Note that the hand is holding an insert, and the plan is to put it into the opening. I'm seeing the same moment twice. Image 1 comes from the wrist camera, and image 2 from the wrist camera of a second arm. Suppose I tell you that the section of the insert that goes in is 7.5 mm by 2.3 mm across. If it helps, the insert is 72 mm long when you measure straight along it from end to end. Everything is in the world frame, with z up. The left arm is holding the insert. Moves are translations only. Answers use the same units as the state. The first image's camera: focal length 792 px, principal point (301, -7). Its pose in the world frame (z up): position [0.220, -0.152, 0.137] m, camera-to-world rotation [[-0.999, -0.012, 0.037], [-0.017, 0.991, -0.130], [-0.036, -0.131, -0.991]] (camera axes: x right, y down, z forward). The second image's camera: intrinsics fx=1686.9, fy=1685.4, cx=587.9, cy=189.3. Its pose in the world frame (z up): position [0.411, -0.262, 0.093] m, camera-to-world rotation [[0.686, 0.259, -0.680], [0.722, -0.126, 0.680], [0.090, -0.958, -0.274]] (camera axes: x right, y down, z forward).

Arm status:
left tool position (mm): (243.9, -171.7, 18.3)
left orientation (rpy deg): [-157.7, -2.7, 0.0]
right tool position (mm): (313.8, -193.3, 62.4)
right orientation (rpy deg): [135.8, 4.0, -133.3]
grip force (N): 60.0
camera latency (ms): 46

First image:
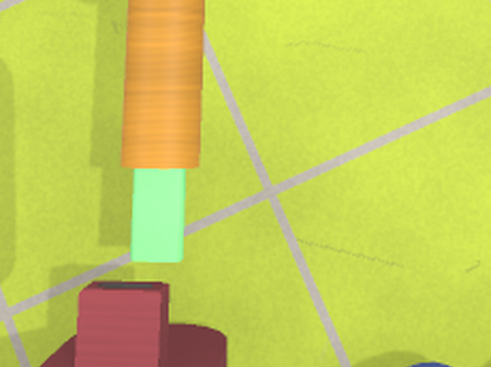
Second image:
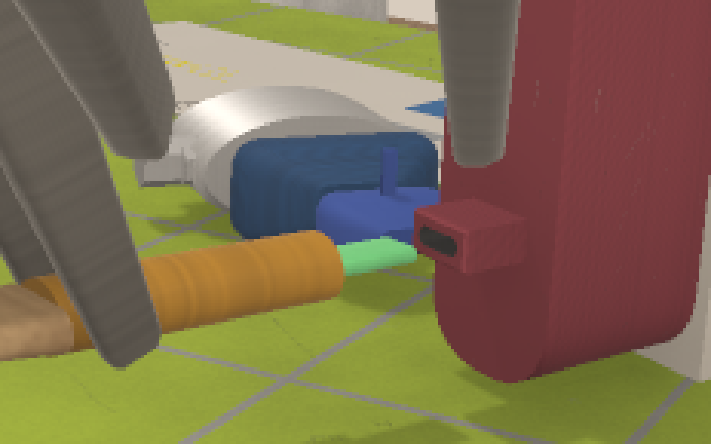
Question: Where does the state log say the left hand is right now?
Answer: (243.9, -171.7, 18.3)

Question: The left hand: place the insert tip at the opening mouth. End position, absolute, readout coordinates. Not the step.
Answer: (247.7, -168.6, 20.1)
